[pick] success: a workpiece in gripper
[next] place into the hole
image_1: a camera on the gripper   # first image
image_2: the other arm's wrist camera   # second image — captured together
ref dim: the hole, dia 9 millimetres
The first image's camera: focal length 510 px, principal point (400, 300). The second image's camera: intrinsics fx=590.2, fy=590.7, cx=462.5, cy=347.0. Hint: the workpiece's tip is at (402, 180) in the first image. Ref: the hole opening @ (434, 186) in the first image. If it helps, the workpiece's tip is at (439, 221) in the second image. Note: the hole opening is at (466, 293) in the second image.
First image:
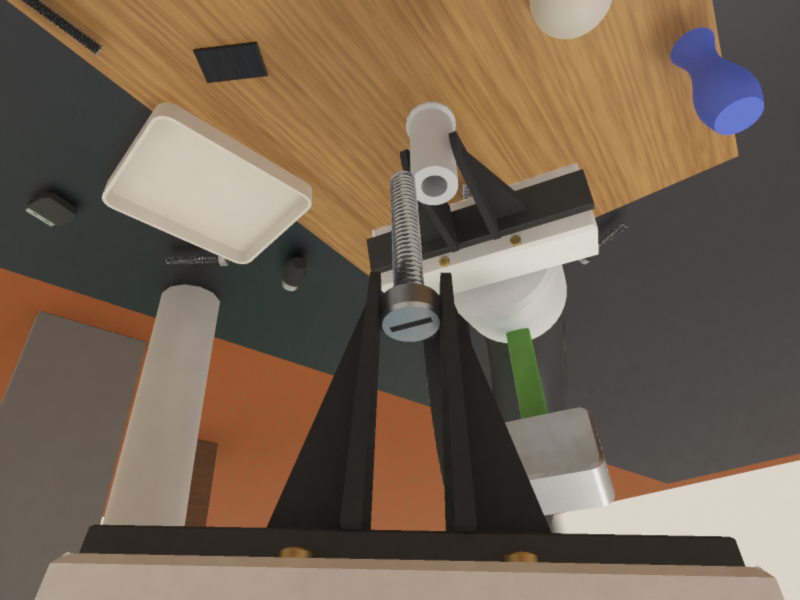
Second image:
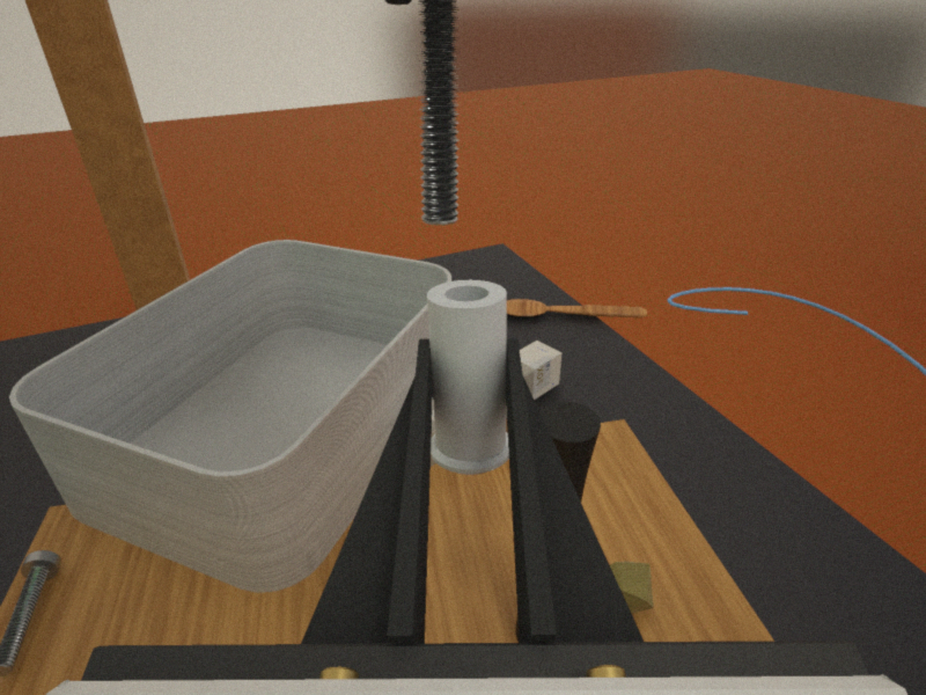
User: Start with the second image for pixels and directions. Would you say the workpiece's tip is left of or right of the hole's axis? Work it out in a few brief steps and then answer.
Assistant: Tip at (439, 221), hole at (466, 293)
Gap along the axis ≈ 11.4 mm
Pushed straight in, it lands at (442, 271)
Its miss has a component of 23.6 px left
Scale that way ≈ 4.68 px/mm
Offset = 23.6 / 4.68 = 5.0 mm
So: Left
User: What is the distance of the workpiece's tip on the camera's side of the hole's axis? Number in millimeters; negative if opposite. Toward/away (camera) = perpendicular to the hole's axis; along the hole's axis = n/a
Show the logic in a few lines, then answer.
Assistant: The second image: tip at (439, 221), hole at (466, 293)
The first image: tip at (402, 180), hole at (434, 186)
Let g be the gap along the axis, d the offset away from the second image's camera, and s the offset to the right in the second image
s ≈ -5.0 mm
In the second image it looks 15.7 mm out along the axis: 0.94 g + 0.35 d + 0.01 s = 15.7
In the first image it looks -2.4 mm out along the axis: 0.61 g - 0.75 d - 0.26 s = -2.4
Solving: g = 11.5 mm, d = 14.2 mm
So: -14.2
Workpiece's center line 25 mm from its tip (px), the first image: (406, 235)
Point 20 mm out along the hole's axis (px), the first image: (436, 226)
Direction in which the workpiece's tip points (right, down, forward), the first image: [-0.03, -0.76, 0.65]
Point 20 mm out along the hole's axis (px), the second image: (464, 193)
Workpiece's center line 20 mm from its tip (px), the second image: (439, 122)
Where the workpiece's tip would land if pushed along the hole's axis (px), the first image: (403, 158)
